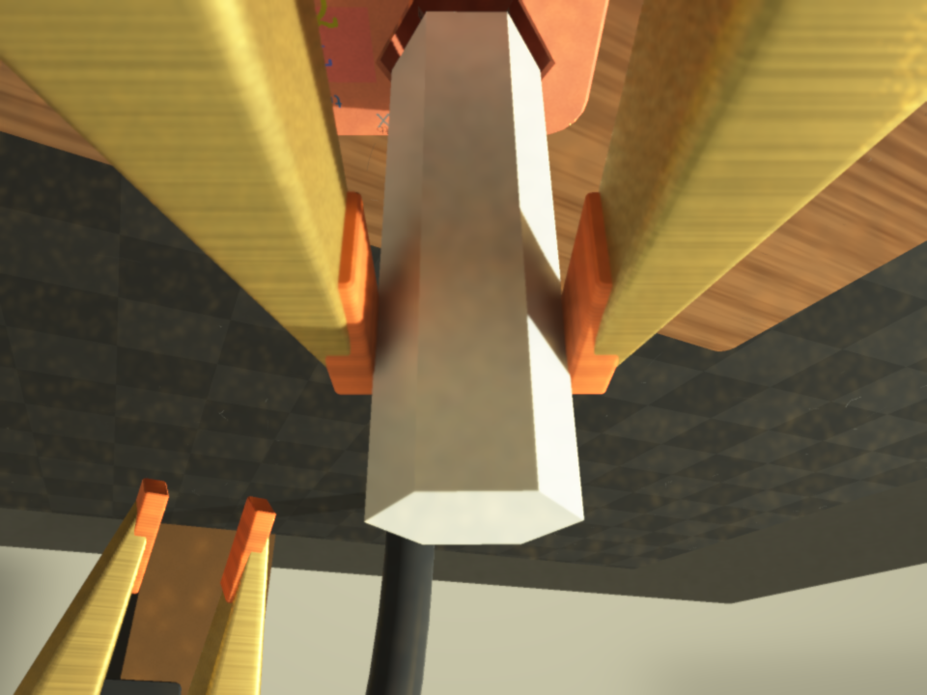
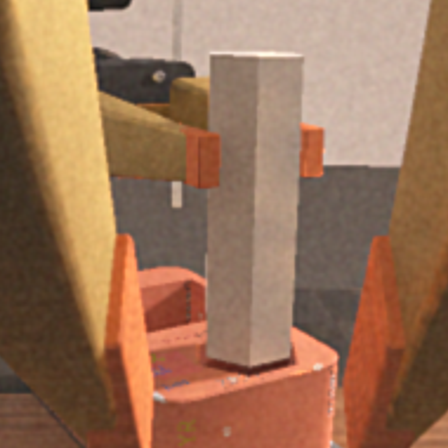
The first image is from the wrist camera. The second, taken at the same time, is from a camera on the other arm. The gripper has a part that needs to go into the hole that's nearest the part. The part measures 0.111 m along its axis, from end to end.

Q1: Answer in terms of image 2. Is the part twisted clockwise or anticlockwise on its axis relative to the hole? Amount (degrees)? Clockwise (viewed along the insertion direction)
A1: 0.0°

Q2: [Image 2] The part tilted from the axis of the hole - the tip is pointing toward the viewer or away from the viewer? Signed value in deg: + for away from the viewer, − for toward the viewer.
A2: -0.4

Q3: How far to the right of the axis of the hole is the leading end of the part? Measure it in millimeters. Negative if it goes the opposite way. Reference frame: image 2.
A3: 0

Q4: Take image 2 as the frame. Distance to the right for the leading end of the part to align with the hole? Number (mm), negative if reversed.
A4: 0

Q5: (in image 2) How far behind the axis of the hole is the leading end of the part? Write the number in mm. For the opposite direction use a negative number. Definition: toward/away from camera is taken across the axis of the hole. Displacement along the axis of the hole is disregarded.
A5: 0
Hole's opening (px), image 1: (465, 63)
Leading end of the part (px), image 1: (466, 70)
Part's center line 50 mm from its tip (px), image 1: (468, 231)
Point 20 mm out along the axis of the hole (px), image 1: (466, 120)
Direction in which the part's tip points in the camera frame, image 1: [-0.01, -0.87, 0.49]
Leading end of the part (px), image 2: (247, 347)
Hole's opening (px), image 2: (246, 352)
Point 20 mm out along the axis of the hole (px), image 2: (247, 304)
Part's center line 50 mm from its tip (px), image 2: (250, 220)
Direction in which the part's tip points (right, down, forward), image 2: [-0.02, 0.89, 0.46]
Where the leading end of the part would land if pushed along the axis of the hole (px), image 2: (247, 353)
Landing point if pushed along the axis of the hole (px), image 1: (465, 64)
